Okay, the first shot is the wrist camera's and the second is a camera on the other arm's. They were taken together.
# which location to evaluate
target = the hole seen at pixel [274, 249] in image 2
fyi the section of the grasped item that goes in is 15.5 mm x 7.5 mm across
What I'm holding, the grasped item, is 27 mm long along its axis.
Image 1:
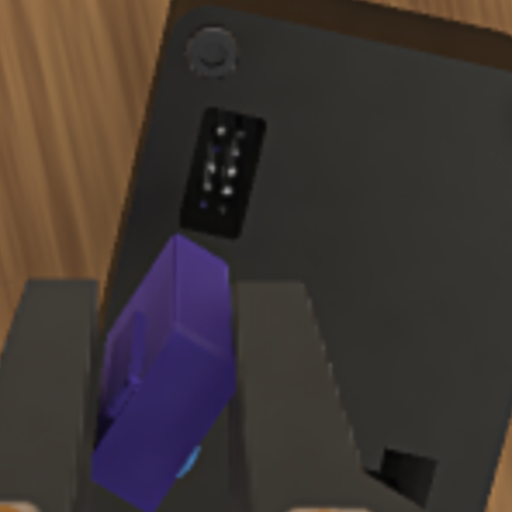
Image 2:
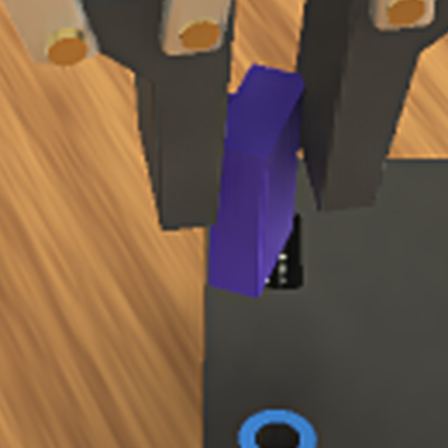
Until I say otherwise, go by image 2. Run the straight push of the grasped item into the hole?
No. Roll the grasped item 19° counterclockwise, as seen from its back end. Shift the grasped item 3 mm right and 13 mm farther from the camera. Then slide it straight in.
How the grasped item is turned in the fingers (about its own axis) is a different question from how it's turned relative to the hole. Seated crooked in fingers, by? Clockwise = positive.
+31°
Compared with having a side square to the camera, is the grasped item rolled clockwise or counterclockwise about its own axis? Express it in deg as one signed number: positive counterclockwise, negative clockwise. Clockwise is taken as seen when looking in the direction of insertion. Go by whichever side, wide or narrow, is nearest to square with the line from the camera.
-17
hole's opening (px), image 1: (222, 173)
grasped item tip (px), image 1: (167, 301)
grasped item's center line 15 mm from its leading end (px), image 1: (165, 364)
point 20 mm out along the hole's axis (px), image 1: (227, 235)
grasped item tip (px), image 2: (250, 255)
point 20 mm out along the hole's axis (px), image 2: (281, 148)
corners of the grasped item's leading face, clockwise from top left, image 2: (243, 213), (294, 226), (258, 300), (206, 286)
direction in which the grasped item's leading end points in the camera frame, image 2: [0.05, 0.64, 0.76]
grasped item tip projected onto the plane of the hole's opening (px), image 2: (247, 311)
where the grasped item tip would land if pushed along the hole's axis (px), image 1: (168, 262)
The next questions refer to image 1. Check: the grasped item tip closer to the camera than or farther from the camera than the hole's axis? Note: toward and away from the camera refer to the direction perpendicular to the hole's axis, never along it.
farther
